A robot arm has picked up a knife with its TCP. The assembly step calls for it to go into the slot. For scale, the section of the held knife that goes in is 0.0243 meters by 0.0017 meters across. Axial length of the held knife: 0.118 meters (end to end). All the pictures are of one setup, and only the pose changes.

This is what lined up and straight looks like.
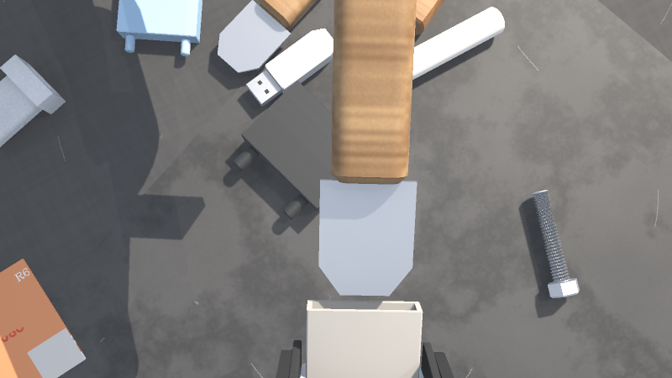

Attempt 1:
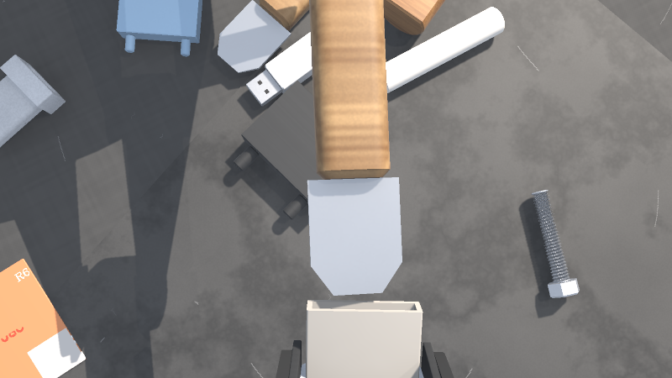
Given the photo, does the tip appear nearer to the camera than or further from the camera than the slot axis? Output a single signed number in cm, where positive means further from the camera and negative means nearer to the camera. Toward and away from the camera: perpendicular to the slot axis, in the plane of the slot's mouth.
0.1
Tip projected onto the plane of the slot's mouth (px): (357, 304)
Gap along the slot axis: 0.3 cm

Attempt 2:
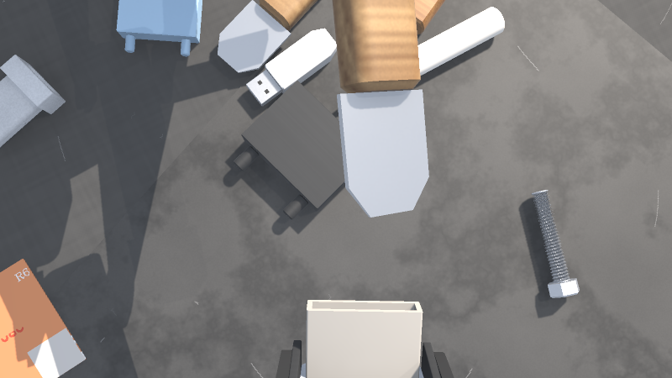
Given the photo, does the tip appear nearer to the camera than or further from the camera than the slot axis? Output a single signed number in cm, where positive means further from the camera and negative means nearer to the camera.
0.0
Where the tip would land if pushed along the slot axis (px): (387, 307)
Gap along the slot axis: 2.5 cm

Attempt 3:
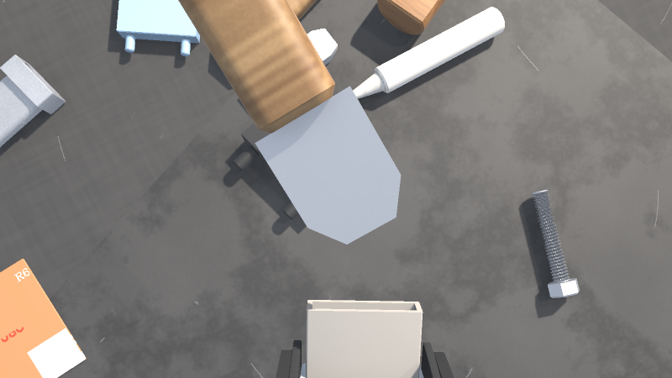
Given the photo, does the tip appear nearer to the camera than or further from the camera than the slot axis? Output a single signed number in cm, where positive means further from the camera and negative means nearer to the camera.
-1.5
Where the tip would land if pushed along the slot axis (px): (367, 330)
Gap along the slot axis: 2.5 cm

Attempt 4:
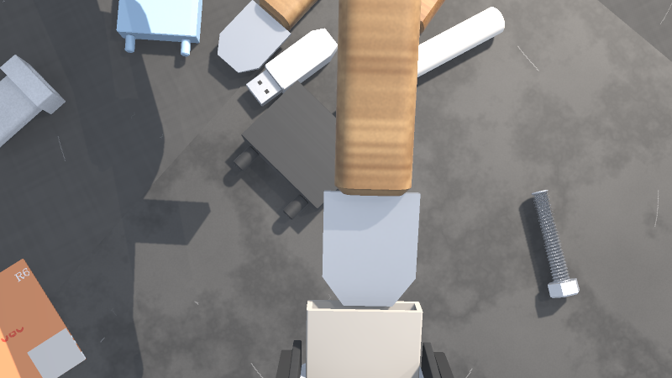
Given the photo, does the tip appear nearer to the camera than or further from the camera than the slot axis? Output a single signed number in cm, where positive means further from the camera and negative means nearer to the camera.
0.0
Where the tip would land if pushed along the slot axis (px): (367, 305)
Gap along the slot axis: 0.0 cm

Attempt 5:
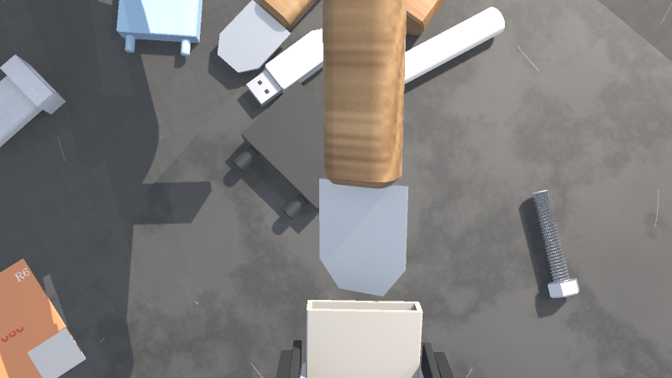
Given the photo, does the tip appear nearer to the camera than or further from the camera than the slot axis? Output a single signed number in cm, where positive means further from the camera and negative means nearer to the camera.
0.5
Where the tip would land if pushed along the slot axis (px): (361, 298)
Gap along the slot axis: 0.2 cm

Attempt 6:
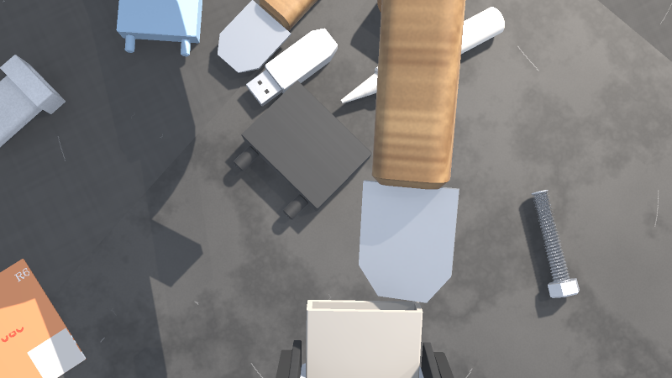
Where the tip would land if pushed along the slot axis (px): (401, 306)
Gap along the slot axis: 0.2 cm

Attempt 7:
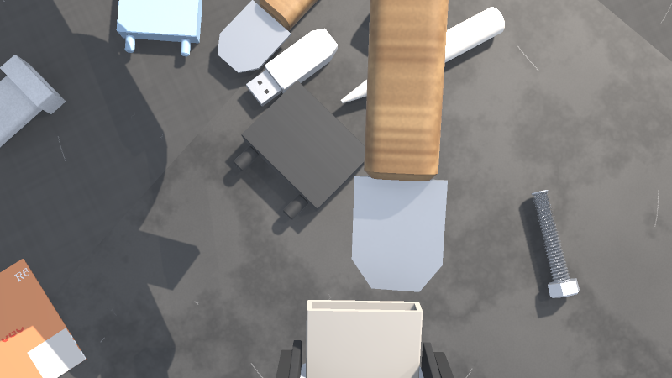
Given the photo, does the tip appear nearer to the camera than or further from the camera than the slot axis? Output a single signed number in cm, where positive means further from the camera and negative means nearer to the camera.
0.6
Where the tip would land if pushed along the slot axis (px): (394, 299)
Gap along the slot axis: 0.3 cm
